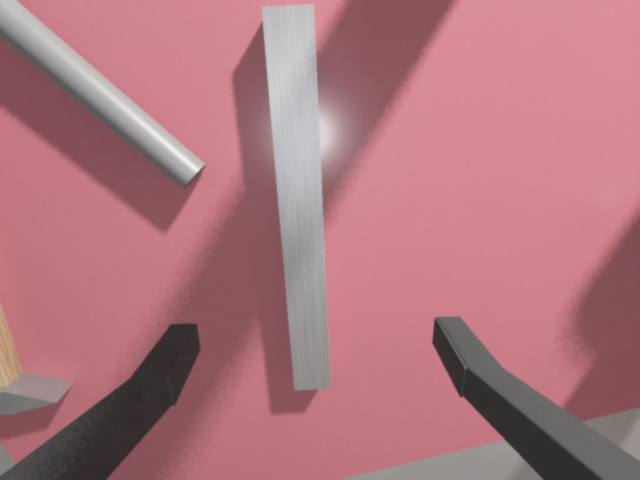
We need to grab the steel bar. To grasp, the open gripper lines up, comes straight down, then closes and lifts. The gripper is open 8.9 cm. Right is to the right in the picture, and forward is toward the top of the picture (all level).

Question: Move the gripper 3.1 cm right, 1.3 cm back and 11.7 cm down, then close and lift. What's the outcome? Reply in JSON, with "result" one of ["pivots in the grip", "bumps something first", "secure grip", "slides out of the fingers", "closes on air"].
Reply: {"result": "bumps something first"}
